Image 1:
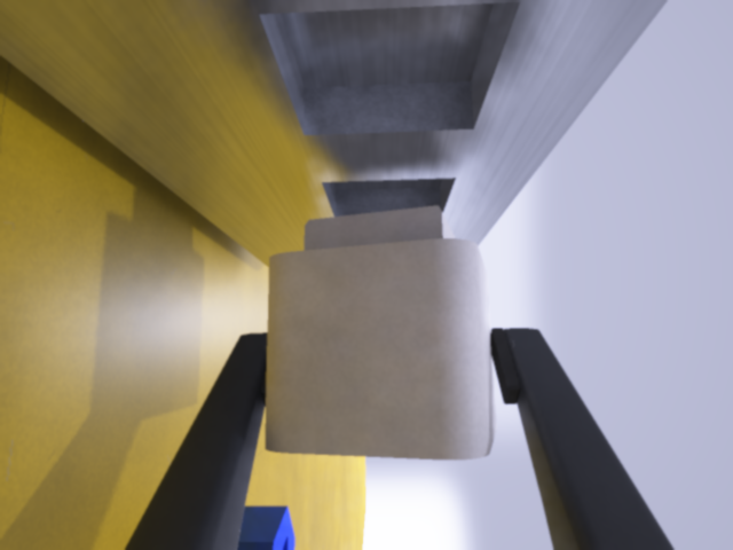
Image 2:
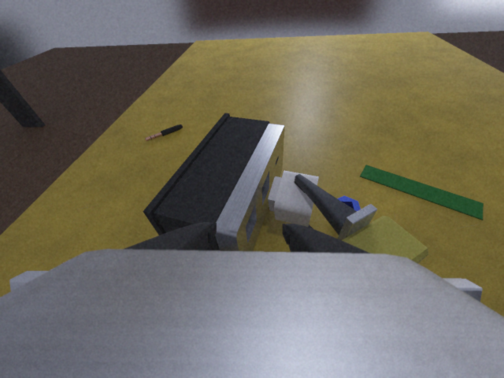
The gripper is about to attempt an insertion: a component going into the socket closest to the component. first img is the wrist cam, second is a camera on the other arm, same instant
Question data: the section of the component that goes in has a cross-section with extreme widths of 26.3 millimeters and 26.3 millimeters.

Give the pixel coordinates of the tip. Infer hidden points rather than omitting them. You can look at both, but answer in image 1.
(388, 230)
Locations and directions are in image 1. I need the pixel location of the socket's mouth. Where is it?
(388, 202)
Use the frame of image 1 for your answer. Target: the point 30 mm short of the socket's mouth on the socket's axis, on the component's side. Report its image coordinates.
(391, 336)
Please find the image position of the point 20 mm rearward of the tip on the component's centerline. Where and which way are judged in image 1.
(390, 325)
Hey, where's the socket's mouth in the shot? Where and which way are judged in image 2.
(265, 188)
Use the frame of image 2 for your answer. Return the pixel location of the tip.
(271, 193)
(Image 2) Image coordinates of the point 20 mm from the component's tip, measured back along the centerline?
(291, 197)
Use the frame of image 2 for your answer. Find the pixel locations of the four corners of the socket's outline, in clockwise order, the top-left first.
(269, 170), (269, 187), (262, 205), (261, 188)
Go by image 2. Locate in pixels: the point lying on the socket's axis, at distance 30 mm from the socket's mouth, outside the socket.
(294, 193)
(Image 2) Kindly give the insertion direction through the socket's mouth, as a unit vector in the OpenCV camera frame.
[-0.95, -0.20, 0.26]
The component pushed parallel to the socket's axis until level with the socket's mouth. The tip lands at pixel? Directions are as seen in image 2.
(264, 192)
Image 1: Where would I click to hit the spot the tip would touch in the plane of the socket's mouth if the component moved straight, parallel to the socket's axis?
(387, 193)
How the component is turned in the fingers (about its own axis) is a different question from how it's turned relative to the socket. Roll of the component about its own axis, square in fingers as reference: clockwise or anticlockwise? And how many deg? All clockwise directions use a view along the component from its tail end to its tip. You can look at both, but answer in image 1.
14.6° anticlockwise
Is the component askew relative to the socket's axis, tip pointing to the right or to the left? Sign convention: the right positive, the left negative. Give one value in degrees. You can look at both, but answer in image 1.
0.1
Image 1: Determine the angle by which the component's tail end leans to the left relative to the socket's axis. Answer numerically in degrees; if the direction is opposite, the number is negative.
0.1
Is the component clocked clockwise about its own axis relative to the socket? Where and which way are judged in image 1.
No
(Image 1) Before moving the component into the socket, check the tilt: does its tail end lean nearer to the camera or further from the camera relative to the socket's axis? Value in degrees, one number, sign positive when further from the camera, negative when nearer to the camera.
0.0
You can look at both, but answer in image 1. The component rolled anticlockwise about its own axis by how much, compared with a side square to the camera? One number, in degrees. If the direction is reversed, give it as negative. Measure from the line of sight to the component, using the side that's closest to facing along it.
14.3
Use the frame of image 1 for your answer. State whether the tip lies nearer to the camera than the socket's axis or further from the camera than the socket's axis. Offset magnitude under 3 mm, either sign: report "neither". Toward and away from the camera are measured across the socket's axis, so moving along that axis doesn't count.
Nearer
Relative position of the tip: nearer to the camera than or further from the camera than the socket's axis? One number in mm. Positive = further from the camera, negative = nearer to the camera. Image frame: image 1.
-6
